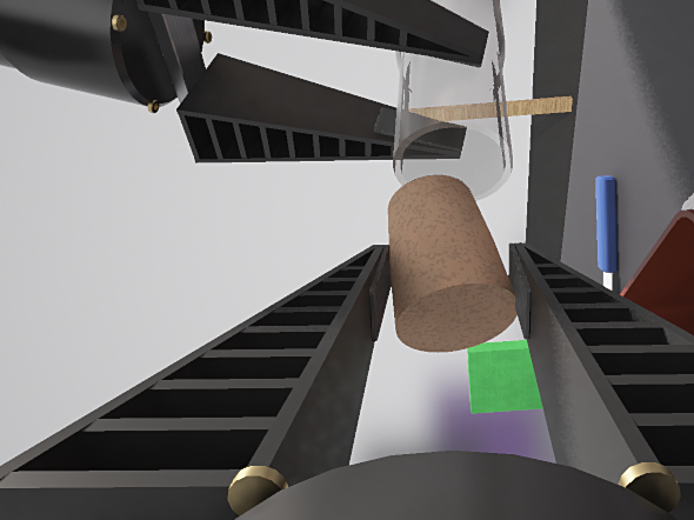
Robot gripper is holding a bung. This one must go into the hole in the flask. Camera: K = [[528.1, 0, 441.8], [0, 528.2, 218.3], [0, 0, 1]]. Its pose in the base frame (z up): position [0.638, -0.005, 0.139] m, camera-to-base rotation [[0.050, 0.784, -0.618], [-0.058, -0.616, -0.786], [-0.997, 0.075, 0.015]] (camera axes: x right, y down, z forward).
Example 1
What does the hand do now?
Tilt the bung's tail end 10.5° left and 4.1° away from the camera, pivoting on its leading end. Move the bung 7.3 mm right and 13.6 mm toward the camera. Then push it straight in.
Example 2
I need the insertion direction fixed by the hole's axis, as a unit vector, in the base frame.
[-1.00, 0.01, -0.05]
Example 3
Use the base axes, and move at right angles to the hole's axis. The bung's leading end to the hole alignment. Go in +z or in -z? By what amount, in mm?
-z, 8.0 mm
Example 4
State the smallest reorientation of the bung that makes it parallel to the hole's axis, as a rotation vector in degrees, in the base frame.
[0, -11, -3]
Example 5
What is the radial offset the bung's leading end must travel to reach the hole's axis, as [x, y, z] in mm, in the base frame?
[0.5, 13.2, -8.0]
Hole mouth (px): [453, 166]
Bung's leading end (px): [430, 206]
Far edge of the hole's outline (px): [452, 200]
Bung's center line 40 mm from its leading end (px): [455, 308]
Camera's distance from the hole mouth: 16.8 cm
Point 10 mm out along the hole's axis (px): [453, 190]
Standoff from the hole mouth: 5.1 mm
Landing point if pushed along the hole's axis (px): [430, 194]
